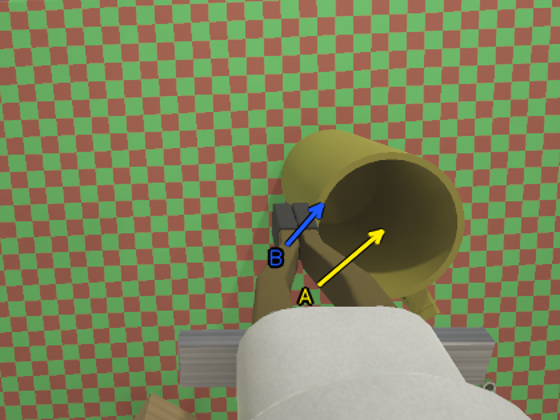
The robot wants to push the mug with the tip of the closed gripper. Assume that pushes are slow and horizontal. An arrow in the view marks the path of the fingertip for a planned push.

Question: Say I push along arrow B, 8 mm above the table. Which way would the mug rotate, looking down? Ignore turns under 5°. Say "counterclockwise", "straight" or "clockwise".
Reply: straight
